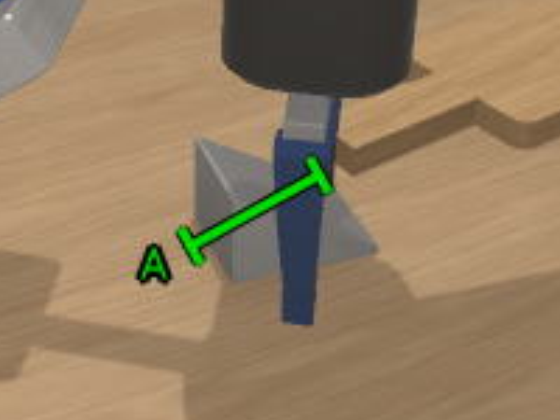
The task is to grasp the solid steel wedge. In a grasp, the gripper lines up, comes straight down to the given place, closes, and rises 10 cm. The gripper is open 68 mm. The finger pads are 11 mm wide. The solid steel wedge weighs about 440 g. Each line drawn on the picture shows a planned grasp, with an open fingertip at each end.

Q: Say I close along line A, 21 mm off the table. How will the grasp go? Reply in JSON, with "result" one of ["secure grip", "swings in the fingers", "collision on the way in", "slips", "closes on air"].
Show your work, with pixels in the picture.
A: Open fingertips: (190, 246) and (319, 175)
Way in: clear.
The fingers overlap it by 17 mm from their tips.
They meet a corner or a slope.
That's too steep for friction to hold.
Answer: {"result": "slips"}
